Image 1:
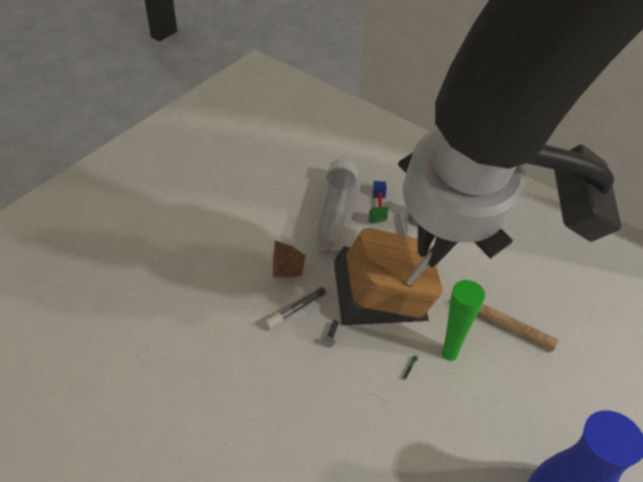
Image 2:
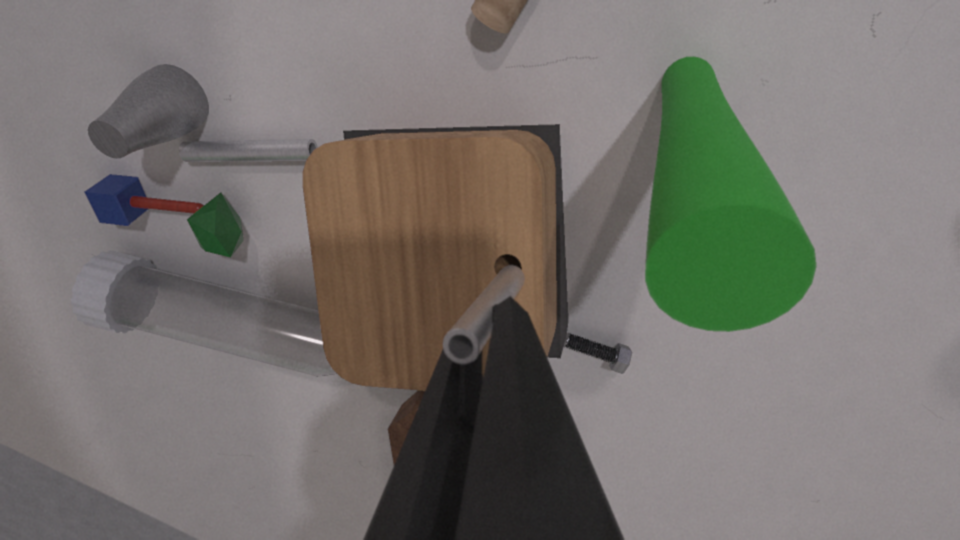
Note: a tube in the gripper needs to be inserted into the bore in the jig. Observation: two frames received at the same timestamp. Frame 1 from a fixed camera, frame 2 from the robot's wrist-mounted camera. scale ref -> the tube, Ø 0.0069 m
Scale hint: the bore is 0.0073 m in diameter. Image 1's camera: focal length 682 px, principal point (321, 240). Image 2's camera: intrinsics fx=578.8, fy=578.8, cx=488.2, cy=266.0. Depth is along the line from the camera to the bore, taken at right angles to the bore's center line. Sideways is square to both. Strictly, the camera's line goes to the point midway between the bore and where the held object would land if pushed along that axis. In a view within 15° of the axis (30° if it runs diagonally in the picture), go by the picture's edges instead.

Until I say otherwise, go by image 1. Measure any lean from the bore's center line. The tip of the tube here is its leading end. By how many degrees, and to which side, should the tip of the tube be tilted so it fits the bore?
1.5° to the right

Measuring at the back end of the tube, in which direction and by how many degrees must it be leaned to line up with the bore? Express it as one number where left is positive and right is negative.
+1.5°

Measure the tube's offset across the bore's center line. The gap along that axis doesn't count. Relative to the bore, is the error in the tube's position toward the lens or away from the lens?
Toward the lens

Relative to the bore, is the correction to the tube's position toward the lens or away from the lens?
Away from the lens

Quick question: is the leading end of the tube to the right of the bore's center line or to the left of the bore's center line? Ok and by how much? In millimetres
left, 0.8 mm

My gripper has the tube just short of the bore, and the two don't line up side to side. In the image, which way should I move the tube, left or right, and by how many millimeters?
Right, 0.8 mm

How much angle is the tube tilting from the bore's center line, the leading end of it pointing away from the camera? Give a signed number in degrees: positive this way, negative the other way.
-1.7
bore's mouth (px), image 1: (408, 283)
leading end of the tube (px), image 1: (408, 282)
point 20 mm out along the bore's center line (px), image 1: (420, 268)
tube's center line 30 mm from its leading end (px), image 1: (427, 259)
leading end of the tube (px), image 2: (511, 278)
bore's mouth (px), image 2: (507, 267)
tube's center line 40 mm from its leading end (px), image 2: (471, 332)
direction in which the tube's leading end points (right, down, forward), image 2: [0.23, -0.24, 0.94]
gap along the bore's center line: 2.7 mm
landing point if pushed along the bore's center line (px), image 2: (513, 275)
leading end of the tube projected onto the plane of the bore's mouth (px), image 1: (406, 284)
